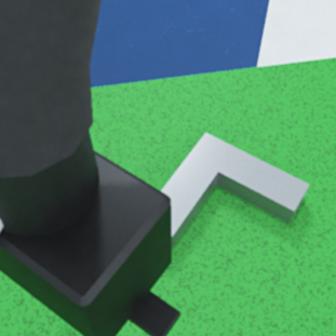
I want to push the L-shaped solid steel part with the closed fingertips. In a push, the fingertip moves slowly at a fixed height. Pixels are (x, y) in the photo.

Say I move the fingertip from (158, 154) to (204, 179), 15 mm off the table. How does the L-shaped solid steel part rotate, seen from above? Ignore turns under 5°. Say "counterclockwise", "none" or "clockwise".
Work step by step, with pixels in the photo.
In the photo, it goes mostly right.
The center of mass is at (217, 187).
The push's line passes through the center of mass.
Pushing right, through the center of mass, slides it with almost no turn.
Answer: none
